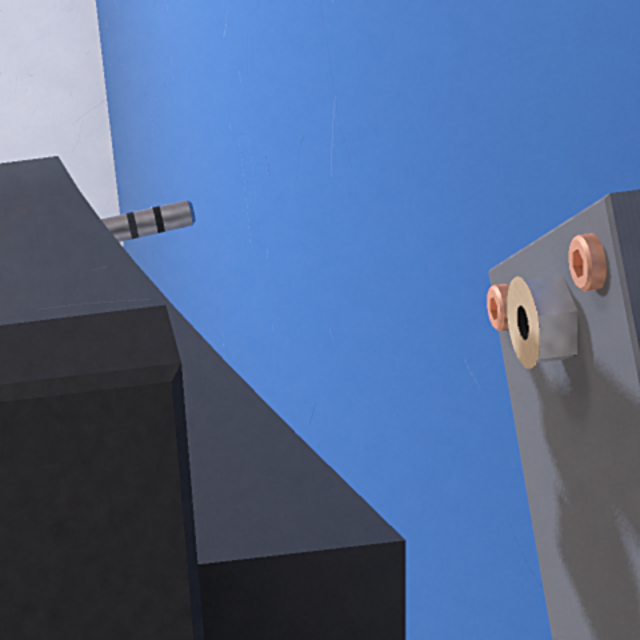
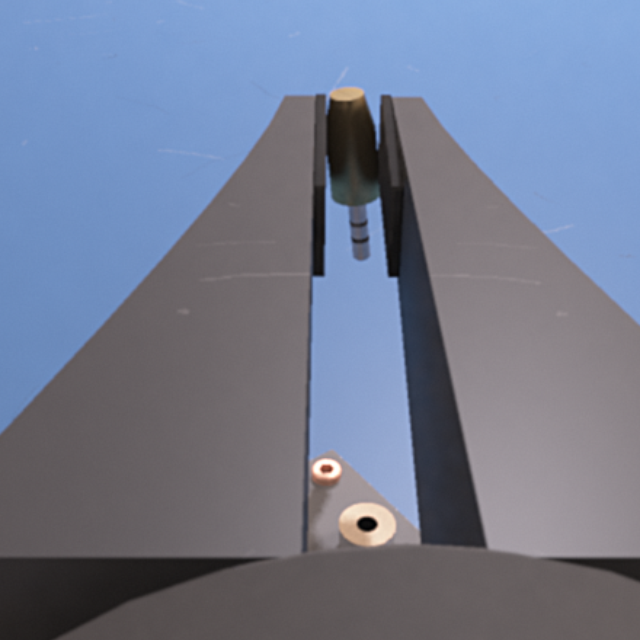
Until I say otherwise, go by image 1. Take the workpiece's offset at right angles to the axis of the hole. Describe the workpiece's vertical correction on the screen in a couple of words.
Move it down
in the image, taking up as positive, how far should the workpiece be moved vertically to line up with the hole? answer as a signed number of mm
-17.6 mm
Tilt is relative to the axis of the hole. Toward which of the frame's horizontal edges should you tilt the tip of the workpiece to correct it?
Toward the bottom edge
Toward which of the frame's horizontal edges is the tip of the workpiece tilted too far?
Toward the top edge
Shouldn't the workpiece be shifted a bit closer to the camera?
Yes
